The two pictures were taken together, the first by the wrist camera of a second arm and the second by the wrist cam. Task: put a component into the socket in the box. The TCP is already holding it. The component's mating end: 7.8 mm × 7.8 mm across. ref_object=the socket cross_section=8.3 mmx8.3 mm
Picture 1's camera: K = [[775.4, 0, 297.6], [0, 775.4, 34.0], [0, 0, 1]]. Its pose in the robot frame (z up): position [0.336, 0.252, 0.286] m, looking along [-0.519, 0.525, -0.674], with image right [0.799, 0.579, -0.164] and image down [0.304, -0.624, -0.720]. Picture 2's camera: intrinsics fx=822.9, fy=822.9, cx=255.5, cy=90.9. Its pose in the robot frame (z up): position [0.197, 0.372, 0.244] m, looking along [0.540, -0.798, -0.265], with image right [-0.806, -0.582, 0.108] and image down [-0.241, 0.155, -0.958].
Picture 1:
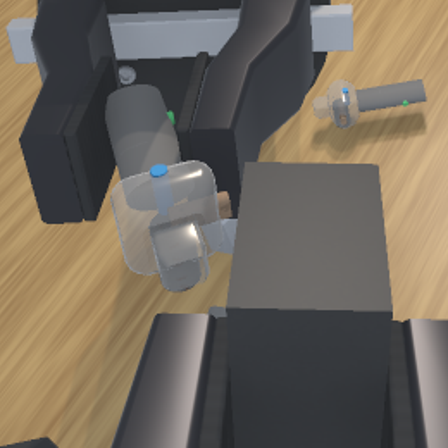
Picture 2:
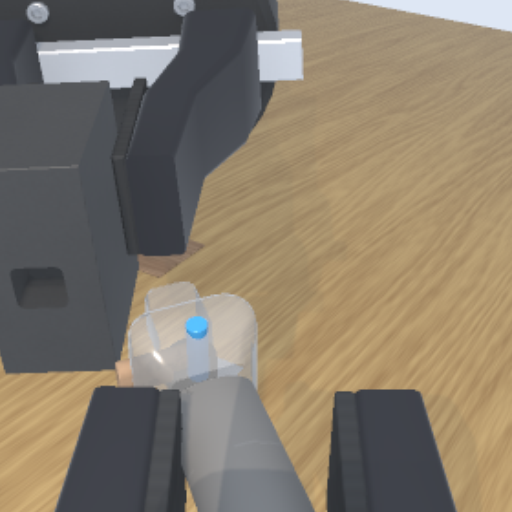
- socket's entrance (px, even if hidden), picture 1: (311, 273)
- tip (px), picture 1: (186, 274)
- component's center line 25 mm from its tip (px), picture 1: (156, 178)
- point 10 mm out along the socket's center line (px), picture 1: (311, 228)
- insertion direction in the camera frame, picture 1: [-0.03, 0.50, -0.87]
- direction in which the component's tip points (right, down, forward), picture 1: [0.34, 0.46, -0.82]
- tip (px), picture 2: (167, 299)
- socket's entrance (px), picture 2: (39, 288)
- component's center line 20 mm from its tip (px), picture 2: (207, 395)
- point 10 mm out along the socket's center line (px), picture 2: (23, 336)
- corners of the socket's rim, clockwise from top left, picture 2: (8, 268), (61, 266), (70, 307), (18, 309)
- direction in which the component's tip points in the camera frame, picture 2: [-0.36, -0.44, 0.83]
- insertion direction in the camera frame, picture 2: [0.01, -0.48, 0.88]
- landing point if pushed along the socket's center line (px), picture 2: (168, 294)
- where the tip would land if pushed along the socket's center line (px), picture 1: (185, 280)

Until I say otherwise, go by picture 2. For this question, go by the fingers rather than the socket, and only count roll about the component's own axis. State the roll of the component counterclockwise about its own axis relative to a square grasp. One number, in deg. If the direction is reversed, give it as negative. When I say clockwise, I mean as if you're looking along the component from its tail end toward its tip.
0

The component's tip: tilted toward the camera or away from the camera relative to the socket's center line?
away

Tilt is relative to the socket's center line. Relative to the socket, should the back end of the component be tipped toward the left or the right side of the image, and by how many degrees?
Toward the left side, 21 degrees

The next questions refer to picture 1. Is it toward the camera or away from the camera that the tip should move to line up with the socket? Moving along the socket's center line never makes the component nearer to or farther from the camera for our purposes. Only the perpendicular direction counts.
toward

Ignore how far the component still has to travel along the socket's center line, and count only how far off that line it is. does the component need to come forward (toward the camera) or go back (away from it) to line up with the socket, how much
forward, 4 mm
